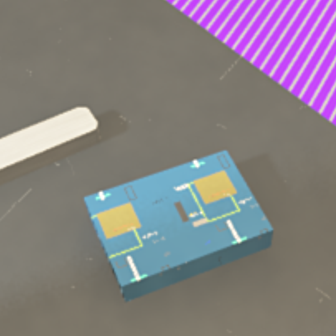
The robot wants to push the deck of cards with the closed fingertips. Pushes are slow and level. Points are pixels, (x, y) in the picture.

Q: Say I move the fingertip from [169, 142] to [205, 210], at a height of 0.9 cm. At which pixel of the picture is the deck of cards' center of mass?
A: [178, 222]

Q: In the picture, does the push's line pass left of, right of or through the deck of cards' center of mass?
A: Right of it

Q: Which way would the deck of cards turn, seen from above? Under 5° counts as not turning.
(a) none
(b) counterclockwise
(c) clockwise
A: c
